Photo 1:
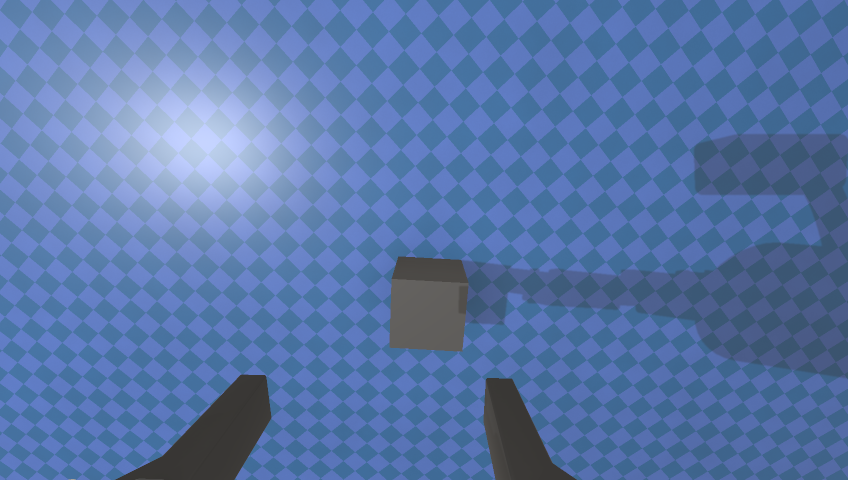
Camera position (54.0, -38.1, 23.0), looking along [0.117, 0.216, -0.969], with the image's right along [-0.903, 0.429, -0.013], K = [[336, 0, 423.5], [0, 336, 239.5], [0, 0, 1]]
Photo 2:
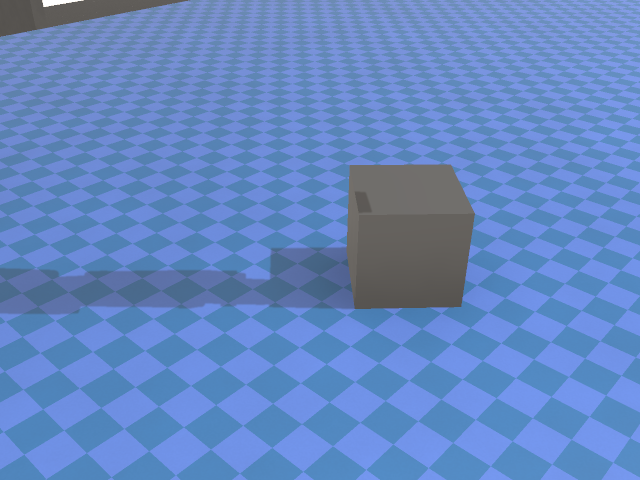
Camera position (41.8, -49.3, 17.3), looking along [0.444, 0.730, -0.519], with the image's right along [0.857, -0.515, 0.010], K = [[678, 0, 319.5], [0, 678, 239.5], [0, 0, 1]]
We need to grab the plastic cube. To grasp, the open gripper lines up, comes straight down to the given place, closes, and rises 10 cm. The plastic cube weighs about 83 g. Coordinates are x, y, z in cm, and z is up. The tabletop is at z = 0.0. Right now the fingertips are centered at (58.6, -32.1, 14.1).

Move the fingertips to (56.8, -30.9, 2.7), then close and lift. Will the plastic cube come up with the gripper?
Yes.

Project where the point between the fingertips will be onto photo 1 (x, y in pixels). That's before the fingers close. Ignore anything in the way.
(436, 279)

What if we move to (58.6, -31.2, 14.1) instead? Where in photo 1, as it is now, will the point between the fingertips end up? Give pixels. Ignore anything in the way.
(389, 421)

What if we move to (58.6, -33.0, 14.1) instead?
(363, 378)

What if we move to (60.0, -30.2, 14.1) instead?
(365, 461)

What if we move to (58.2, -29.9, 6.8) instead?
(421, 333)

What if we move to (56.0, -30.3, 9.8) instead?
(462, 342)

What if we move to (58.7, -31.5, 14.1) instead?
(383, 416)
